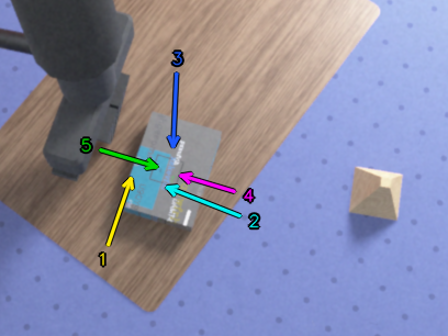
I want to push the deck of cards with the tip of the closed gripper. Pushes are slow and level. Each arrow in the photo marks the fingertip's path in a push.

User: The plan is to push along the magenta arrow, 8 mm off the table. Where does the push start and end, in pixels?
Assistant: From (234, 191) to (181, 175)

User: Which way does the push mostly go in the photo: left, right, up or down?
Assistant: left

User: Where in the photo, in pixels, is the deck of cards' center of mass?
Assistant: (171, 171)

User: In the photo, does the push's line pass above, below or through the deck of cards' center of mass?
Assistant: Through it

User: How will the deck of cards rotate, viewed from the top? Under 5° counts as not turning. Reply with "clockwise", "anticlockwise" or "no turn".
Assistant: no turn
